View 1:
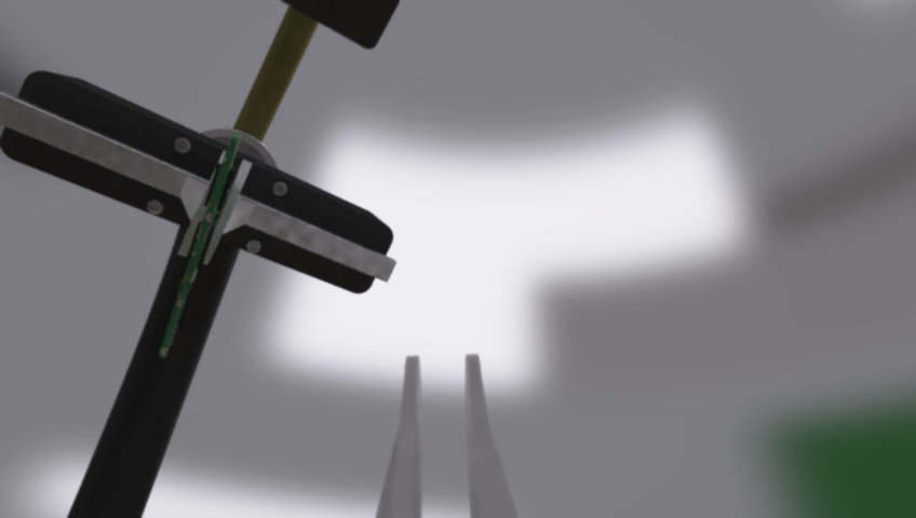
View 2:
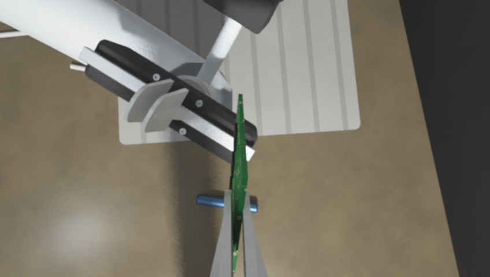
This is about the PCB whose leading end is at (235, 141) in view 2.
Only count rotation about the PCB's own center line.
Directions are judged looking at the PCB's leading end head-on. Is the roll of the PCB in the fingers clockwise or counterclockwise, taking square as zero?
Counterclockwise

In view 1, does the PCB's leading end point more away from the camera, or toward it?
Toward
